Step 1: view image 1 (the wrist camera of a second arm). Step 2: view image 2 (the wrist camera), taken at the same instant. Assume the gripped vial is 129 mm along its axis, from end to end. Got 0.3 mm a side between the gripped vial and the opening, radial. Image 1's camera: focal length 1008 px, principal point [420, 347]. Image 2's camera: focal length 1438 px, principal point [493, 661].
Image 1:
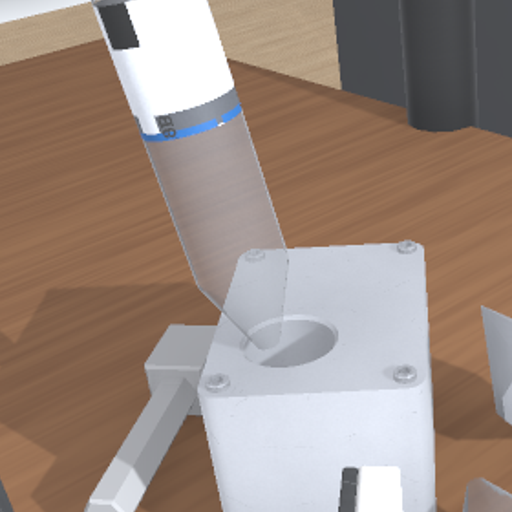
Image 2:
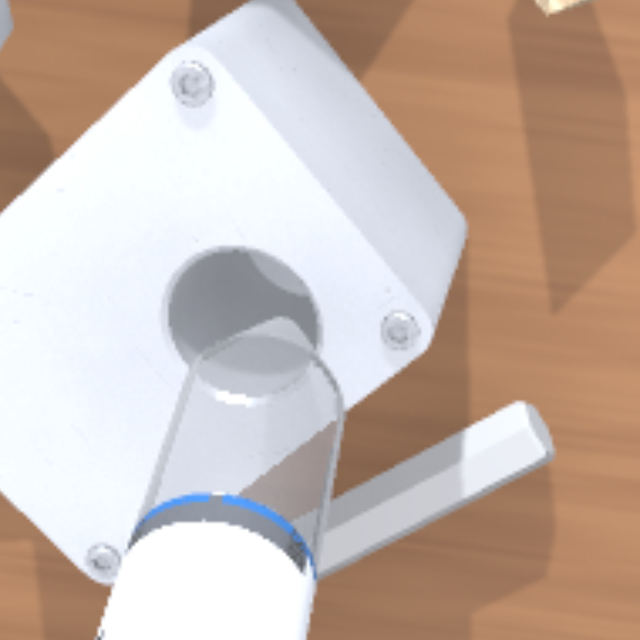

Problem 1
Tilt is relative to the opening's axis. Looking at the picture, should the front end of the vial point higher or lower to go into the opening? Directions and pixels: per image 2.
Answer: lower
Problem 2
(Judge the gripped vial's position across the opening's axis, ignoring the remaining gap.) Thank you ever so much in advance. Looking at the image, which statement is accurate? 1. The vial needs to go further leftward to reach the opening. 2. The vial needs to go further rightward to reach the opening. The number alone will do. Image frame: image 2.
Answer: 1
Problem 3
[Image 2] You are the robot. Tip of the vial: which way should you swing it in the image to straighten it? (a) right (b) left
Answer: a
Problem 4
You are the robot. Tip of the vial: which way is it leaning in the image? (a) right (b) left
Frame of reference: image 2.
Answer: b
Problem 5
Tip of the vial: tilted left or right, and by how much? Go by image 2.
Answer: Left by 3°
